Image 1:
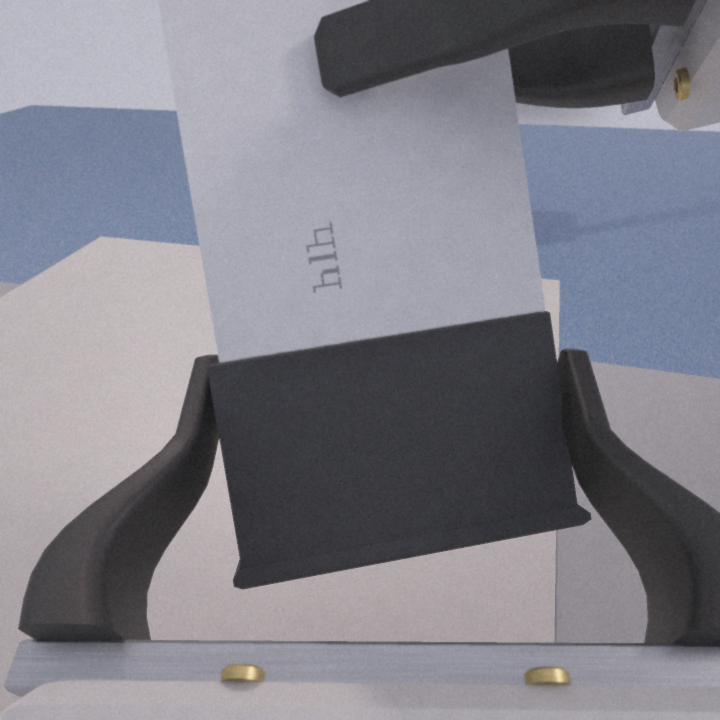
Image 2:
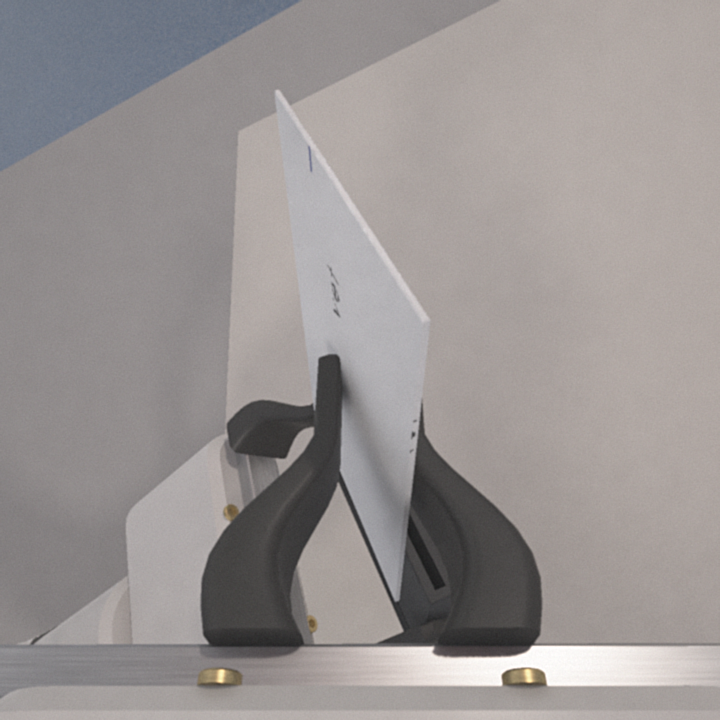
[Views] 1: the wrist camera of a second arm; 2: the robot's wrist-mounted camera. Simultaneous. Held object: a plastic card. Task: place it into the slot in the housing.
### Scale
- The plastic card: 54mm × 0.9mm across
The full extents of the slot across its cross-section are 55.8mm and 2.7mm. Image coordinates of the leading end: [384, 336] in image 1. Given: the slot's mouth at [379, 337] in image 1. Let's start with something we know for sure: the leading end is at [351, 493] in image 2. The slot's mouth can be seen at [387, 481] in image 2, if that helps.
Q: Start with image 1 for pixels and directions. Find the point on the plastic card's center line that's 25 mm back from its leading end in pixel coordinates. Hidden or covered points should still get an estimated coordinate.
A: [360, 183]
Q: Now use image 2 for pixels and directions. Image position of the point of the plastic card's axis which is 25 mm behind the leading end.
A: [348, 437]
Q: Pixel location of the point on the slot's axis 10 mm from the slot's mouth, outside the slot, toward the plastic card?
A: [388, 460]
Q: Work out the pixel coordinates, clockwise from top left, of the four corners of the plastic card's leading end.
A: [315, 413], [318, 412], [396, 594], [392, 595]
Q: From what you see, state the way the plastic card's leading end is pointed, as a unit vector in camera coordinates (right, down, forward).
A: [0.01, 0.64, 0.77]
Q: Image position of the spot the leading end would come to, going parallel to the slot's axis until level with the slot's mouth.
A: [351, 494]
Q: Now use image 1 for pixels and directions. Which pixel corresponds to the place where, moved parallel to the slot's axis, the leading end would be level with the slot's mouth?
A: [384, 337]
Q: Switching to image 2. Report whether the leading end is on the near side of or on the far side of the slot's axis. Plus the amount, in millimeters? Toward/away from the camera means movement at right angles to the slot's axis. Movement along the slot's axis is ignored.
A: 3.5 mm to the near side
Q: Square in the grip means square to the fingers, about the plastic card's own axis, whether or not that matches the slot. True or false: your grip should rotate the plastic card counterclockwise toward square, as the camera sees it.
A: False
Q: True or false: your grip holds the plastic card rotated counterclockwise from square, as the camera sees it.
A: True
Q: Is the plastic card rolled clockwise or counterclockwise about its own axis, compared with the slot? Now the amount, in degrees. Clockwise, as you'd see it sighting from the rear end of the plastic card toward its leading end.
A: 1° clockwise
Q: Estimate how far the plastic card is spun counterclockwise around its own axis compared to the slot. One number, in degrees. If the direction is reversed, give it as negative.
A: -1
